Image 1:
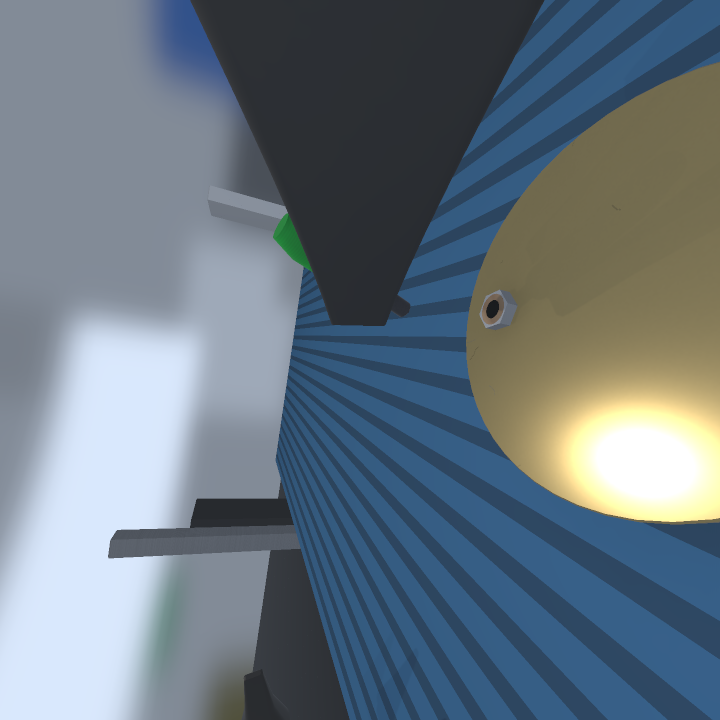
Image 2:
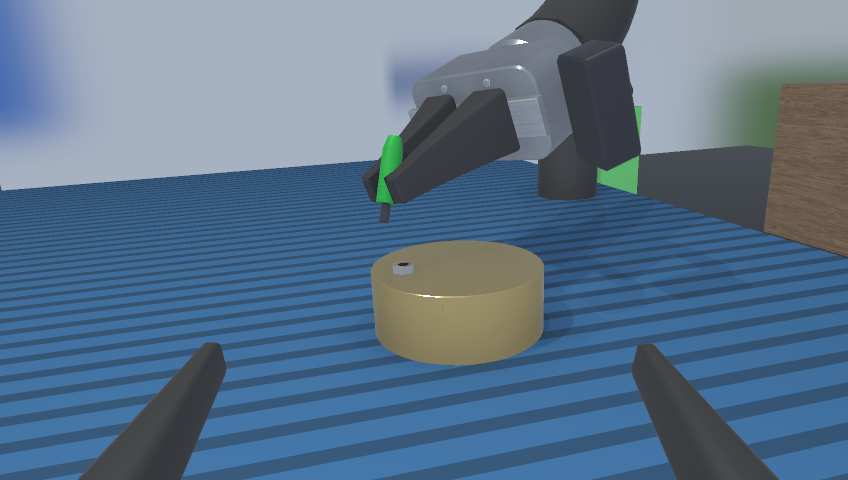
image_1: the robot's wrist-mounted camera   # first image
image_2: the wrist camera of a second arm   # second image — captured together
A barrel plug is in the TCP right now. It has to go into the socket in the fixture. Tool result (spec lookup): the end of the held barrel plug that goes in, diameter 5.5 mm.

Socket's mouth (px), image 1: (492, 309)
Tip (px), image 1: (405, 310)
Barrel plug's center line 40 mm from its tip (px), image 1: (305, 243)
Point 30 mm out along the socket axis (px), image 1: (413, 291)
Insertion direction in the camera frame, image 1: [0.93, 0.13, 0.34]
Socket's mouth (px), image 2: (403, 264)
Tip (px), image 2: (383, 223)
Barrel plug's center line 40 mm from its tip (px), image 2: (392, 151)
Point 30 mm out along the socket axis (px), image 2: (400, 213)
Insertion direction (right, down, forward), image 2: [0.05, 0.96, 0.28]
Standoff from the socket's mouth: 0.026 m
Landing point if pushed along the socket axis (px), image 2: (387, 269)
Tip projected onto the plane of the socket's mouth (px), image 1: (471, 323)
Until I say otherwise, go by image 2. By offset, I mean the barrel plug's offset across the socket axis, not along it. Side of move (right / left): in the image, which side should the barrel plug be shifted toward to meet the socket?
Right
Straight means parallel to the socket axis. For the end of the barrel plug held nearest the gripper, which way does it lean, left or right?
right
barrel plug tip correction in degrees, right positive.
11
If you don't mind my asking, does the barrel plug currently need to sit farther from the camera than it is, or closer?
farther
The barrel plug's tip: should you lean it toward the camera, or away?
away
